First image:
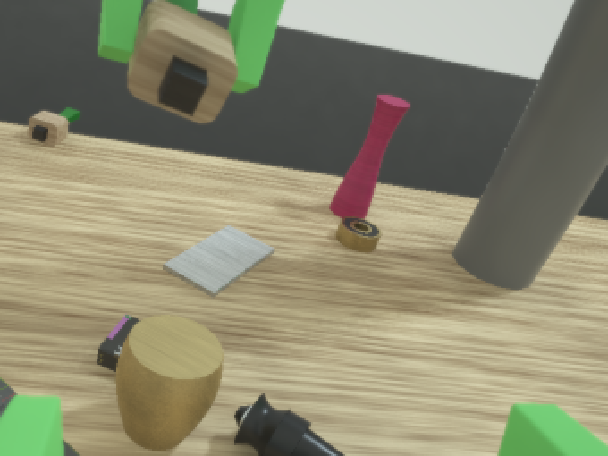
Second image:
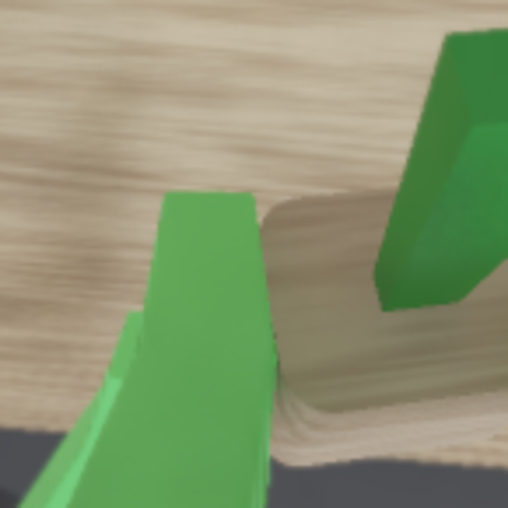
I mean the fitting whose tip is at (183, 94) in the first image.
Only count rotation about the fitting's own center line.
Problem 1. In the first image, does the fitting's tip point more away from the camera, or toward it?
toward
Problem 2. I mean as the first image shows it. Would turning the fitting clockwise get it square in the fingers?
no
